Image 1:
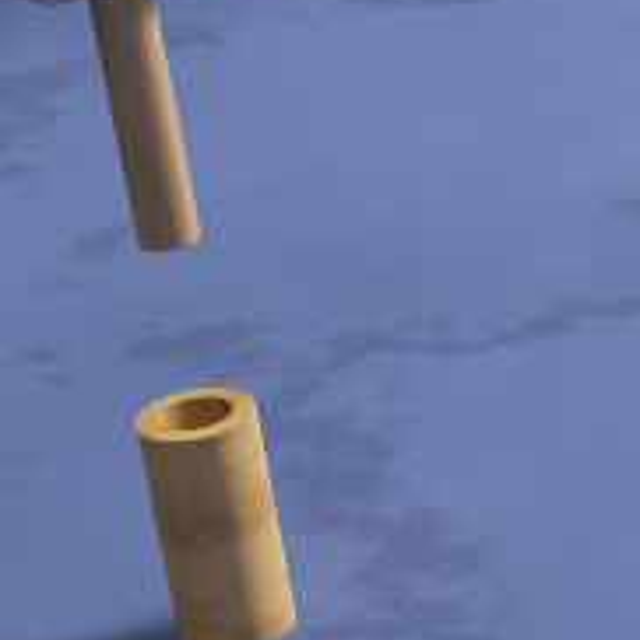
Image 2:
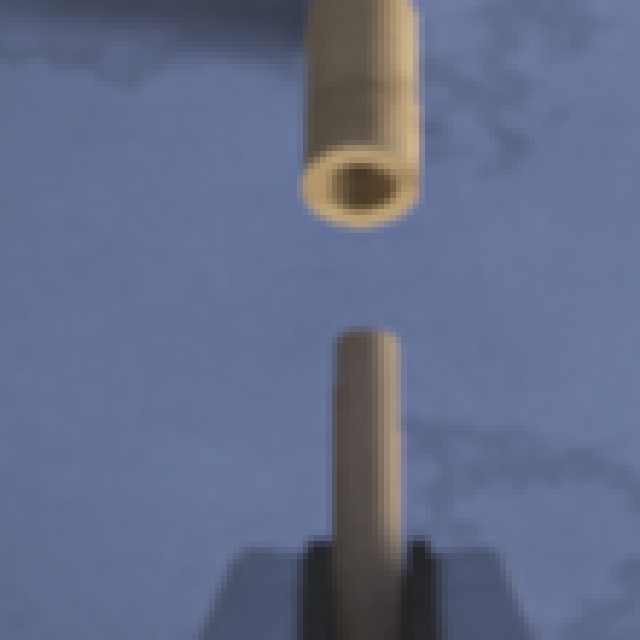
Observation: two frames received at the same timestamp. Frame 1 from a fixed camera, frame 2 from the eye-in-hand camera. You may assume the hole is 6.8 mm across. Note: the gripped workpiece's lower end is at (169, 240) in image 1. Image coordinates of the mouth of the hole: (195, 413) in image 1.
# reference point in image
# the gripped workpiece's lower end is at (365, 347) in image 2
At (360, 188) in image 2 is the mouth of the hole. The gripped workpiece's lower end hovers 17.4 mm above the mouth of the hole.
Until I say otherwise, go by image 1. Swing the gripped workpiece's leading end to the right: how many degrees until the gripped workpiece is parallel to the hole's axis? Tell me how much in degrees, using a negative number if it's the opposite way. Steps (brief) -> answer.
Leading end at (169, 240)
20 mm back along its center line: (126, 25)
If it were straight, that would be at (128, 28)
The difference has a component of 1.3 px to the left
At about 12.13 px/mm, that's 1.3 / 12.13 = 0.1 mm
Its tail end leans asin(0.1 / 20) = 0° that way
=> 0

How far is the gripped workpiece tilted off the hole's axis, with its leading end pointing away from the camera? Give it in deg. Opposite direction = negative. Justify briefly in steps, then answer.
If it were straight, the gripped workpiece would be seen about 68° from end-on
It's seen about 70° from end-on
Its tail end leans 70 - 68 = 2° further from the camera, so its leading end points nearer to the camera
=> -2

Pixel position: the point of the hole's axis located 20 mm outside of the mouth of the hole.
(155, 211)

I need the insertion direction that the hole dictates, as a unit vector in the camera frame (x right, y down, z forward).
[0.06, 0.91, 0.40]

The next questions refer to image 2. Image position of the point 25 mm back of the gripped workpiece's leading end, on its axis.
(367, 601)

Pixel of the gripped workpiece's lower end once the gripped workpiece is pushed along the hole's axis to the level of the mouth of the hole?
(366, 193)

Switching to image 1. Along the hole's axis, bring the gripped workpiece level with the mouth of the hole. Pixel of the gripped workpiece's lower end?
(203, 415)
